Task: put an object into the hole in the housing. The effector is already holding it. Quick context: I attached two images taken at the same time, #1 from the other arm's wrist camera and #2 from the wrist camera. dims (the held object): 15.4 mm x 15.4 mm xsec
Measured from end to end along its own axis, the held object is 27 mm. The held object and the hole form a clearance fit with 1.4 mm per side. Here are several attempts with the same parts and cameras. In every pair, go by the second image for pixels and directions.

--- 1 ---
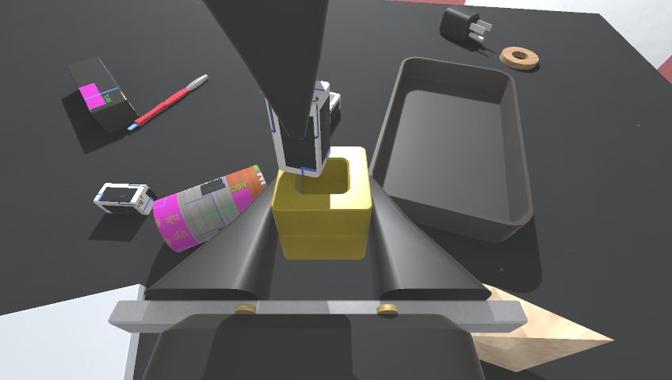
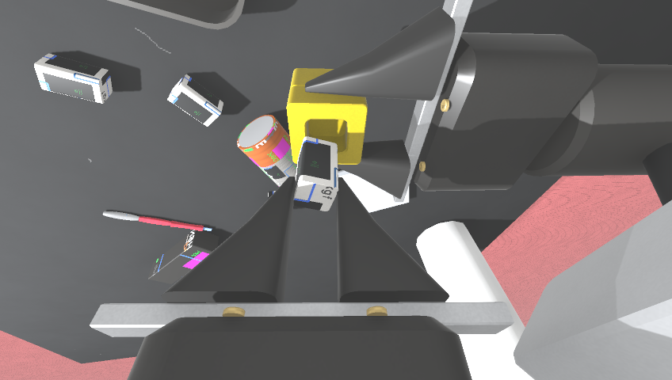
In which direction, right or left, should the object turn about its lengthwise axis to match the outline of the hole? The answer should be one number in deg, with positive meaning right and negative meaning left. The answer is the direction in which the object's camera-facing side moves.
-16
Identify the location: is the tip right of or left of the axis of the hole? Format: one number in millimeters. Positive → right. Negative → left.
-4.4
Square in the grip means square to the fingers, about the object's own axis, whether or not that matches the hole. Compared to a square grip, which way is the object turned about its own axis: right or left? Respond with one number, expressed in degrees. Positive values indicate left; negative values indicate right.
-16
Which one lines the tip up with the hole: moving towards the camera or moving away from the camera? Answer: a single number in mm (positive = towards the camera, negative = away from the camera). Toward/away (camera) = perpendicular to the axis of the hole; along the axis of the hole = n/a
6.6
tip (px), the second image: [317, 152]
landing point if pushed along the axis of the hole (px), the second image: [317, 148]
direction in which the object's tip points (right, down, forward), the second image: [-0.02, -0.74, 0.67]

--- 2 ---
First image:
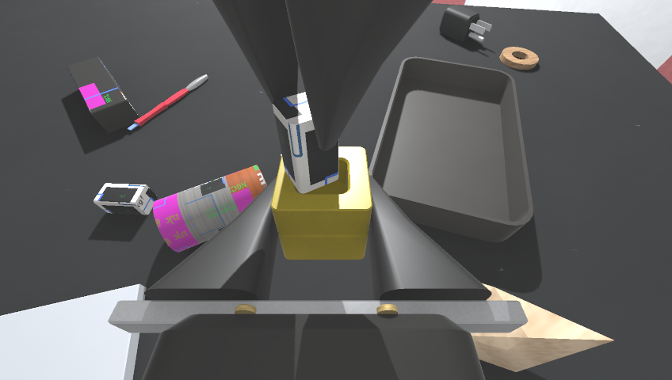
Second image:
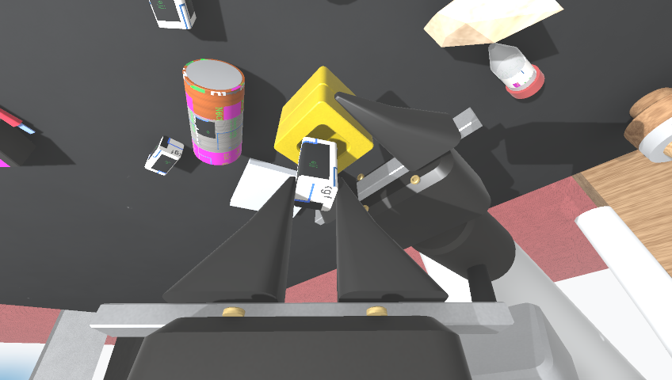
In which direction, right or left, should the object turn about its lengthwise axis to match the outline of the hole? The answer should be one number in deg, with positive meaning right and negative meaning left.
30
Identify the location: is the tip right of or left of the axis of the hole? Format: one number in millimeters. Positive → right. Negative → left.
-2.9
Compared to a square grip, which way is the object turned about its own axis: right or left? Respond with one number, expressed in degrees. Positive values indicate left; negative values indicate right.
-13
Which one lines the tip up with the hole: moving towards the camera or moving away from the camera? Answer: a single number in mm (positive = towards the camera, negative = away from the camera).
3.1
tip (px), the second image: [317, 152]
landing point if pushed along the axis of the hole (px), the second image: [317, 152]
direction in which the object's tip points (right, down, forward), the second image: [-0.01, -0.74, 0.67]
